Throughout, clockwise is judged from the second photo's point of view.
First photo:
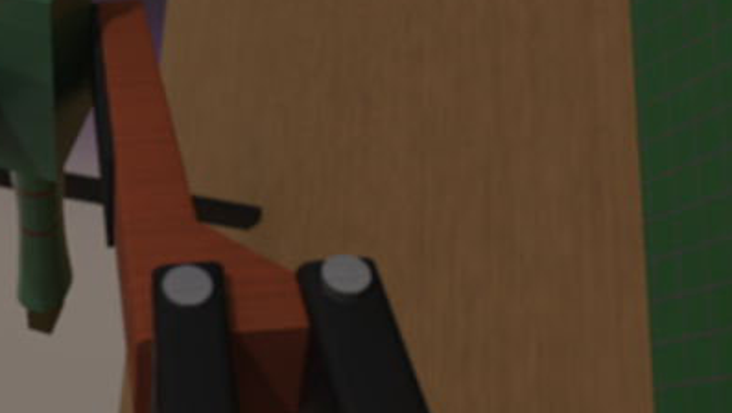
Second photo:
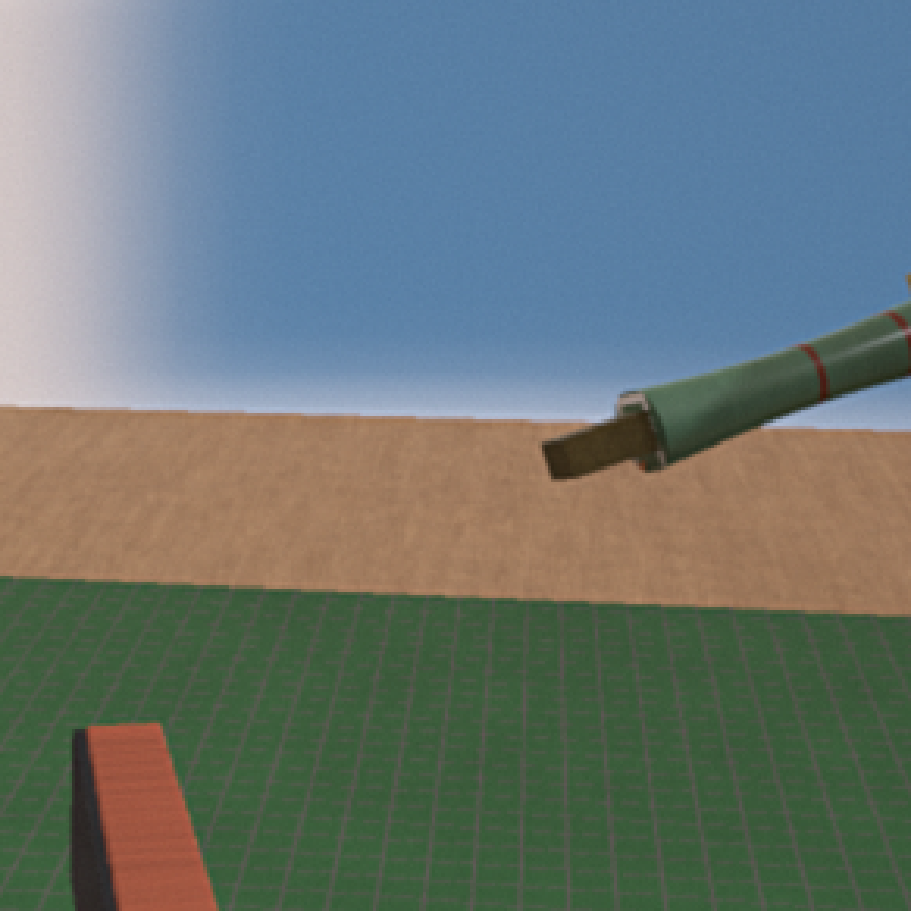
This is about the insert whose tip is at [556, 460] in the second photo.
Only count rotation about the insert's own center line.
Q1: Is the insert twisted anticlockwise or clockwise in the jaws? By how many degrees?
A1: anticlockwise, 23 deg

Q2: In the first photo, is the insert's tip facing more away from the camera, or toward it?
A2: away

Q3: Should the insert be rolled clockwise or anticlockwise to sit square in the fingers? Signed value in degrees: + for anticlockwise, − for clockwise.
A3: -23
